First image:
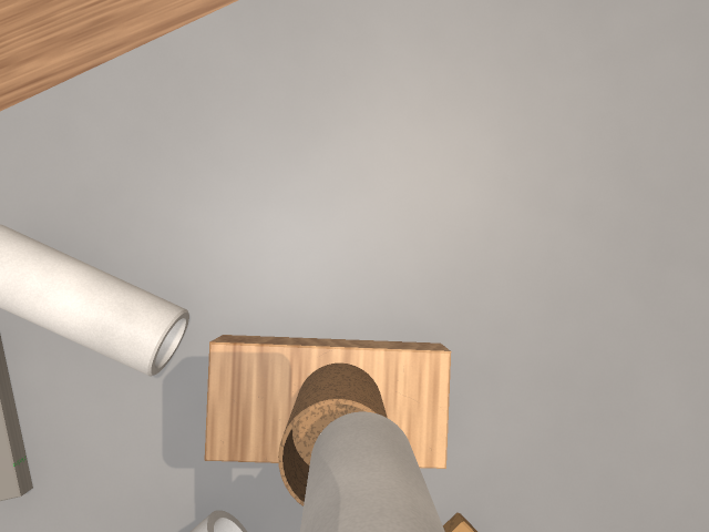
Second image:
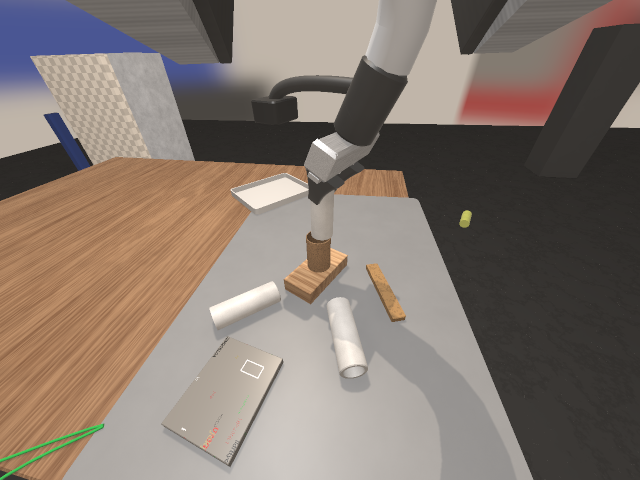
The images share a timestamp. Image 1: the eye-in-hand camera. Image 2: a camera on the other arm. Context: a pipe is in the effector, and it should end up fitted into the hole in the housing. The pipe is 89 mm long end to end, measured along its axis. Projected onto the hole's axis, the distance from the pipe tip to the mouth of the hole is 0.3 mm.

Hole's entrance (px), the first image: [337, 458]
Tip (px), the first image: [362, 463]
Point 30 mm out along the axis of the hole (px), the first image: [335, 508]
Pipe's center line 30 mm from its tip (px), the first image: [368, 515]
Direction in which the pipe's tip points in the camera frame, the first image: [-0.03, 0.00, 1.00]
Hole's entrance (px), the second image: [318, 236]
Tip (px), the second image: [322, 233]
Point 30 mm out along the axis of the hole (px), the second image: [318, 218]
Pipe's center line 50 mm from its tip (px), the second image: [322, 203]
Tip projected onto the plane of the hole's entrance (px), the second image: [322, 234]
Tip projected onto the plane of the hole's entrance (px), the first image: [362, 462]
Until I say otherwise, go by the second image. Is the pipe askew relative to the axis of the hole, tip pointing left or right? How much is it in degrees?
Left, 1°
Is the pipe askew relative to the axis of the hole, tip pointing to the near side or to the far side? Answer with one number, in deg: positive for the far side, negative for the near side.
0
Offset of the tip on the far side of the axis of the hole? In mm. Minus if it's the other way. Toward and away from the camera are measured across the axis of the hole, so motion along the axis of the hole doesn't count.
+5.5
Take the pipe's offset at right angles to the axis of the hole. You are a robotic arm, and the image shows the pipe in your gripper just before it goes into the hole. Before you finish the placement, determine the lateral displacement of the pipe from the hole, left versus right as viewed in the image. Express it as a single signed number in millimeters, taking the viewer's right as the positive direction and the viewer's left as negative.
+5.3 mm
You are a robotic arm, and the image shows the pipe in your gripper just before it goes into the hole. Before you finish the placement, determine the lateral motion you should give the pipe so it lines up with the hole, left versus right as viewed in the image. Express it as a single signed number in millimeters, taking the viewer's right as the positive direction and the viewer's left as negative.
-5.3 mm
